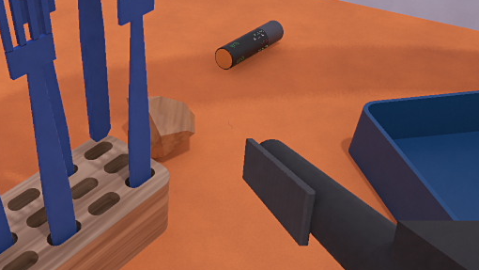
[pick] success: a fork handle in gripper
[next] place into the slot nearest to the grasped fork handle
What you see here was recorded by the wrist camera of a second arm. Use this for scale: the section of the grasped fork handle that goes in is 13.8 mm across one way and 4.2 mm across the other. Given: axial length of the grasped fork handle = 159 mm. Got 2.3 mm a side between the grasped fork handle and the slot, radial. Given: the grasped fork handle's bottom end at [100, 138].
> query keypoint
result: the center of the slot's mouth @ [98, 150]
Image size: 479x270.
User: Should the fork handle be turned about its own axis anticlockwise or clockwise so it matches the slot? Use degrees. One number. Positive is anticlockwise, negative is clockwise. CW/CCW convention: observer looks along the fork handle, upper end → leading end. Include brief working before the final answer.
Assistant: Across its leading end, its midline runs from [95, 141] to [106, 134]
Matched to the slot, that would run from [95, 141] to [106, 134]
So it's rolled about 0°
So: 0

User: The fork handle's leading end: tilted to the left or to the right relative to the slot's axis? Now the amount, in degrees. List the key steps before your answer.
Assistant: Leading end at [100, 138]
50 mm back along its center line: [93, 54]
If it were straight, that would be at [93, 54]
The difference has a component of 0.5 px to the right
At about 2.13 px/mm, that's 0.5 / 2.13 = 0.2 mm
Its upper end leans asin(0.2 / 50) = 0° that way
So: 0 degrees

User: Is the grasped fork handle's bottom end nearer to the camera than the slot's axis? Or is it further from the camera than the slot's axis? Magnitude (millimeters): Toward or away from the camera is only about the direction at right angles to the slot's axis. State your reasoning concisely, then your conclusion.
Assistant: Leading end at [100, 138], slot at [98, 150]
Gap along the axis ≈ 8.9 mm
Pushed straight in, it lands at [102, 150]
Its miss has a component of 0.5 px nearer to the camera
Scale that way ≈ 1.17 px/mm
Offset = 0.5 / 1.17 = 0.4 mm
So: Nearer, 0.4 mm
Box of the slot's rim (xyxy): [83, 141, 112, 160]
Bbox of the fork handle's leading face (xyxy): [94, 134, 107, 142]
